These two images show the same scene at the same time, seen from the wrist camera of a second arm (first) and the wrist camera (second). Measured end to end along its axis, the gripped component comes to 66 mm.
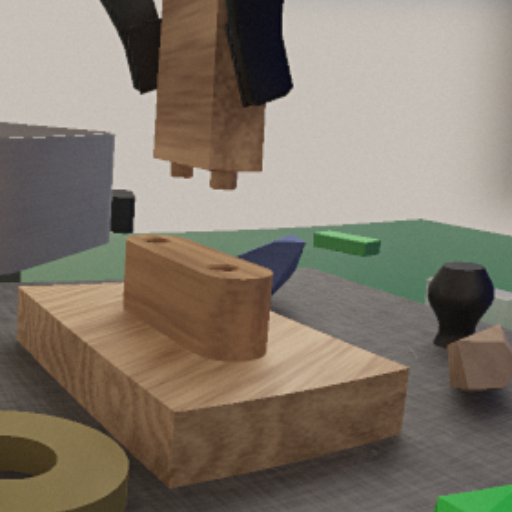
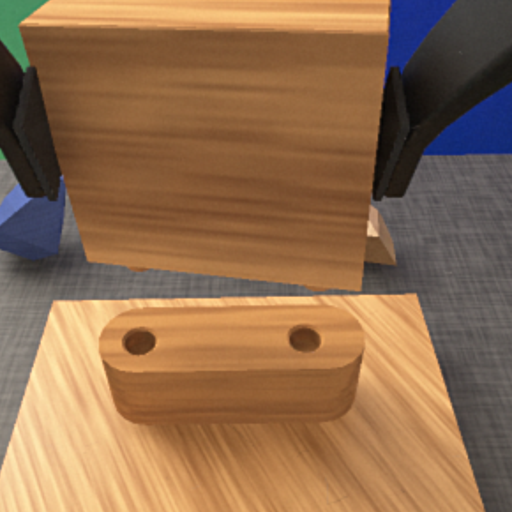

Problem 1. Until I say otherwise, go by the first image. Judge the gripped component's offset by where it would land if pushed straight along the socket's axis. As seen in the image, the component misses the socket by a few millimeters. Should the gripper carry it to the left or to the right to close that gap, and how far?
To the left, 3 mm
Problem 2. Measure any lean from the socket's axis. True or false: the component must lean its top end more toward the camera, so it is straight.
True
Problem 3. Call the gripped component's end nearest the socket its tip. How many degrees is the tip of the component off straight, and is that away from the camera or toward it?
2.1°, toward the camera
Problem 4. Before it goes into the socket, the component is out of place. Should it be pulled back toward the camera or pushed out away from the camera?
Pushed out
